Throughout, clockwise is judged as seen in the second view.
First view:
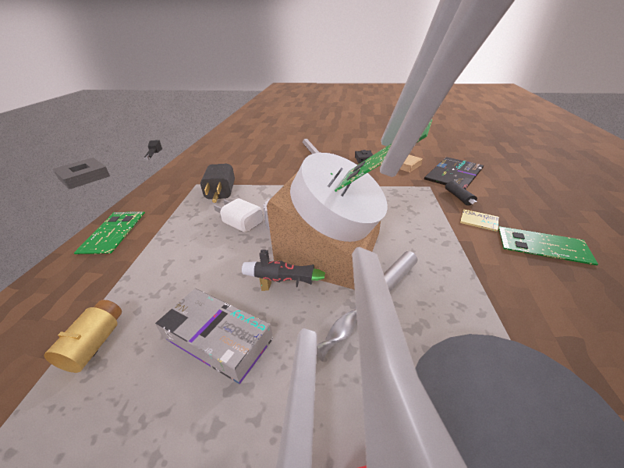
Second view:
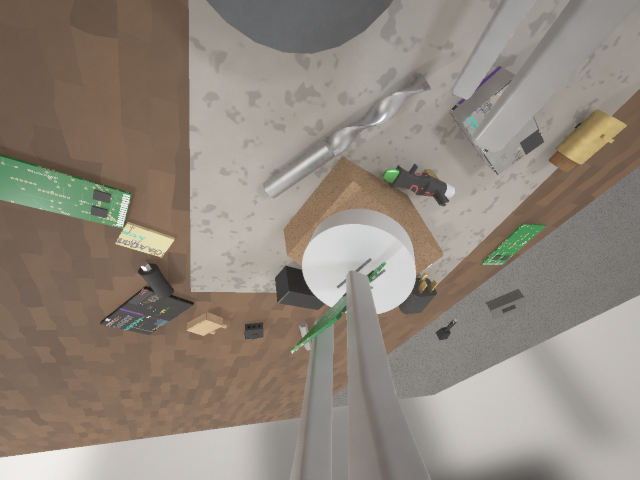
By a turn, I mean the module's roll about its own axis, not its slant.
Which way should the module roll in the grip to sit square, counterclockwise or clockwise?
Counterclockwise
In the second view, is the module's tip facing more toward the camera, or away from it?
Away
